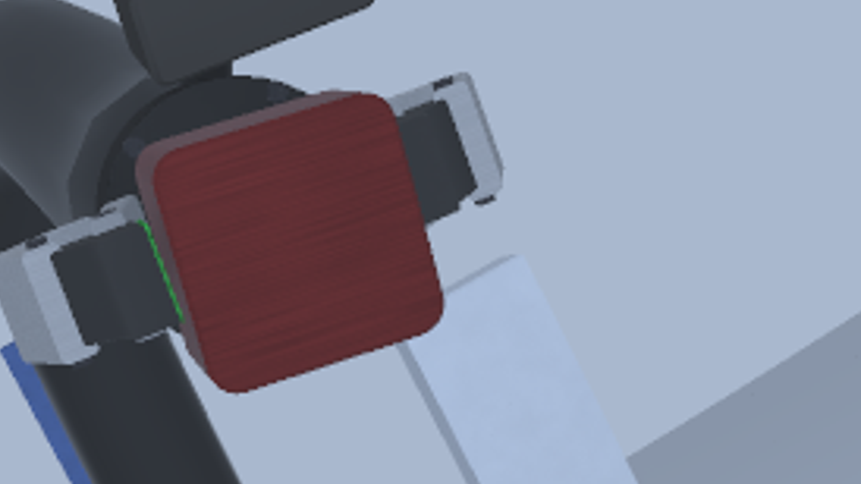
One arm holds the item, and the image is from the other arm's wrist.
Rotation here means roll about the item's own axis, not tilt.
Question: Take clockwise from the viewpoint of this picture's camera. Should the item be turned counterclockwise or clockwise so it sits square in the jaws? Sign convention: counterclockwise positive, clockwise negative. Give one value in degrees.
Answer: 4
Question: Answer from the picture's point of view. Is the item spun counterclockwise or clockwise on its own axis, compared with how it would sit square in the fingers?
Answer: Clockwise
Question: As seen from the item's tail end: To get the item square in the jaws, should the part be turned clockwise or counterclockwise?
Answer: Clockwise
